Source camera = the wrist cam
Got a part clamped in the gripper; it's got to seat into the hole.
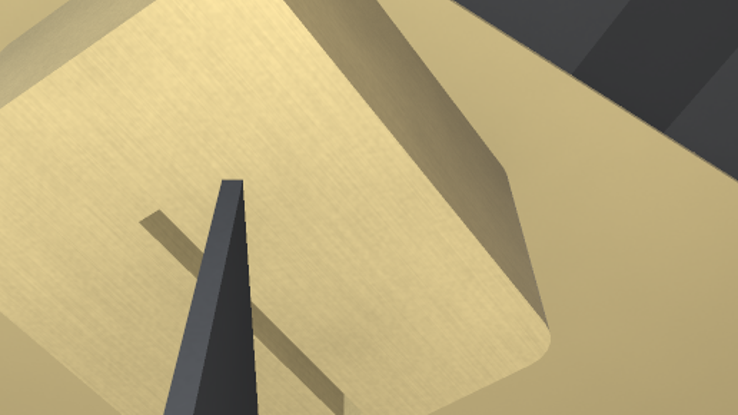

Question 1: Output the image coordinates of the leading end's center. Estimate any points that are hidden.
[242, 317]
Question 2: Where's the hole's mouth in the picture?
[258, 324]
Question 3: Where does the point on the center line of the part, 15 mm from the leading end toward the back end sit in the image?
[227, 405]
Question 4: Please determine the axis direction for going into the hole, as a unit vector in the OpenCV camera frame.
[0.00, -0.44, 0.90]
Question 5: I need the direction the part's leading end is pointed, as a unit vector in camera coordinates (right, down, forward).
[0.00, -0.42, 0.91]
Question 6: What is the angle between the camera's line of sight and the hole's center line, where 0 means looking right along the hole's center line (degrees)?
45°
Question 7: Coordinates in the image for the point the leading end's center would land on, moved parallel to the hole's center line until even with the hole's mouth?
[244, 307]
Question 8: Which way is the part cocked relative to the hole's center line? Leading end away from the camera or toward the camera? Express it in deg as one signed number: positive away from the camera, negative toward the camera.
1
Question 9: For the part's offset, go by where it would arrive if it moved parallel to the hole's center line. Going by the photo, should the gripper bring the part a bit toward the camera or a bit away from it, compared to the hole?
A bit away from the camera, 2.7 mm.
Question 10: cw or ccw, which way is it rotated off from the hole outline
cw
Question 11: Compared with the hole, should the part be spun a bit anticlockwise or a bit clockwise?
anticlockwise
